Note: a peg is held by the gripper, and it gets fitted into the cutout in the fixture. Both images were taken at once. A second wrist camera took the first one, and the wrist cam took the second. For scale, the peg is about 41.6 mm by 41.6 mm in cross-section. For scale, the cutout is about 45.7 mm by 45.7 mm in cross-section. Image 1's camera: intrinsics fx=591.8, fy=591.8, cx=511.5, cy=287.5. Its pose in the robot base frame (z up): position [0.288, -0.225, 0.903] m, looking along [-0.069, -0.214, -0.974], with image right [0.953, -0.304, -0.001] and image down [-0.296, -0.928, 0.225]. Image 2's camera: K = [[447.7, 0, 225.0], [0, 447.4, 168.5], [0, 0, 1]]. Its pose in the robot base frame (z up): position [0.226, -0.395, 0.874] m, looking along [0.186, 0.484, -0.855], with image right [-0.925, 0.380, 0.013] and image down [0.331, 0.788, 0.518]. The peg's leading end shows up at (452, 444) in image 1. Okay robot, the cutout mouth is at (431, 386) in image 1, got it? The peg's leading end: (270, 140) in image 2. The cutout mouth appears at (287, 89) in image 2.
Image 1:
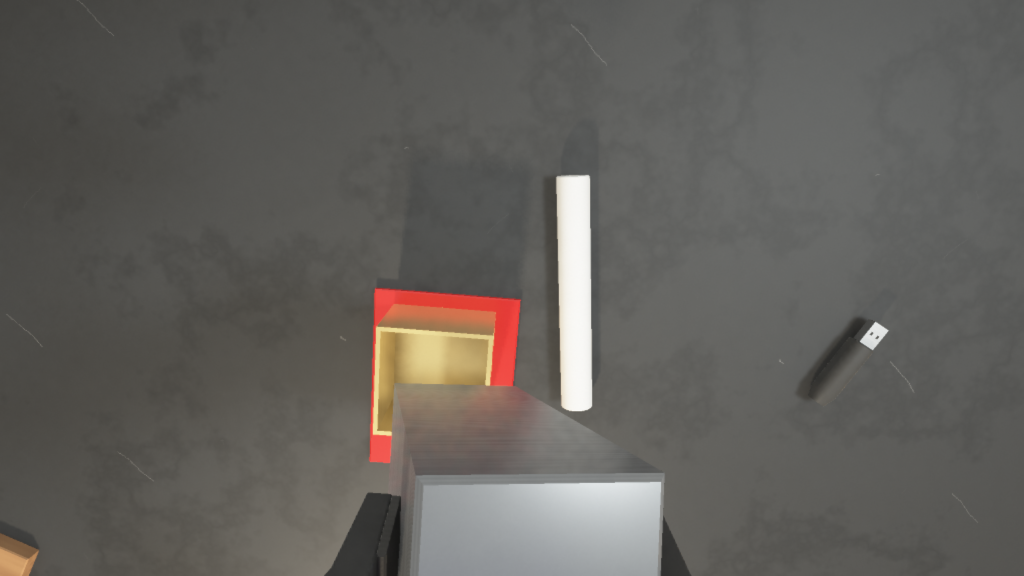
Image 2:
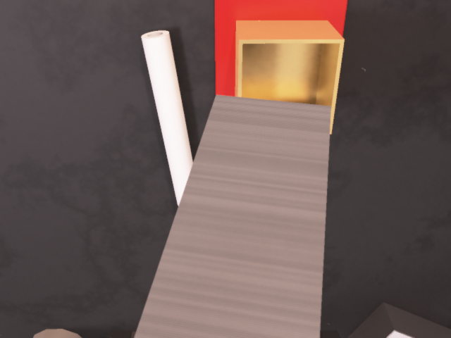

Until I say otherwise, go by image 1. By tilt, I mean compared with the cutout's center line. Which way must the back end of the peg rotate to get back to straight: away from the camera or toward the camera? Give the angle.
Away from the camera, 18°
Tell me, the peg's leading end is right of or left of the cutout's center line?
right
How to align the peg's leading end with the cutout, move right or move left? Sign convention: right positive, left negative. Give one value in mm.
-13.4
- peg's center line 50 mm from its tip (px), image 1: (476, 488)
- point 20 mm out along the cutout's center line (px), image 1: (425, 405)
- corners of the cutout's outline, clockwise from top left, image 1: (380, 331), (488, 339), (481, 438), (377, 430)
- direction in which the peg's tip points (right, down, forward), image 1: [-0.22, 0.03, 0.97]
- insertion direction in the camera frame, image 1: [0.00, -0.22, 0.97]
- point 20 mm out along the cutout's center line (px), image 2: (293, 105)
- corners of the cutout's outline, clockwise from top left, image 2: (242, 43), (340, 43), (328, 130), (240, 131)
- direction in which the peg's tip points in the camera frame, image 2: [0.19, -0.72, 0.67]
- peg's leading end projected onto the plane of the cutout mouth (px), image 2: (259, 91)
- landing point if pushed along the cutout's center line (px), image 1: (464, 386)
